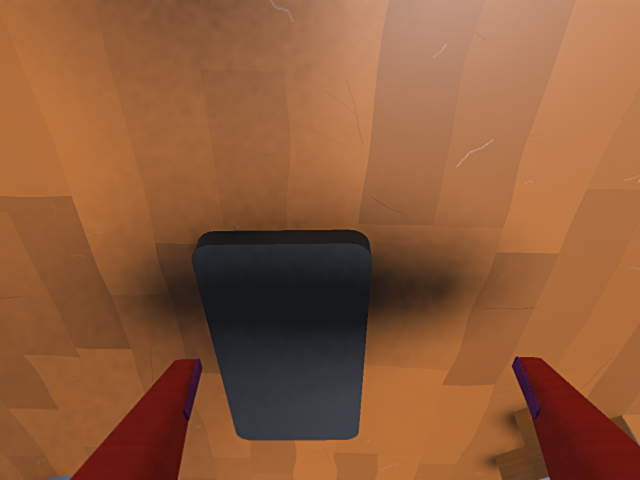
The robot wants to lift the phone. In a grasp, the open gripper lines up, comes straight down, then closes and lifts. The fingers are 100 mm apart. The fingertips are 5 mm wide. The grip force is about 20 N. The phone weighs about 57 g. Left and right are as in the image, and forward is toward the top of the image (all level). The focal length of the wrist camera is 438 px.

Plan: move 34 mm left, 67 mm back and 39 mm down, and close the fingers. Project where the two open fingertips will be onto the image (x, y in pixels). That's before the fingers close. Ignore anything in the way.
(172, 380) and (377, 379)

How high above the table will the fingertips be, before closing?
2 mm

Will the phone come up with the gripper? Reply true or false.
true
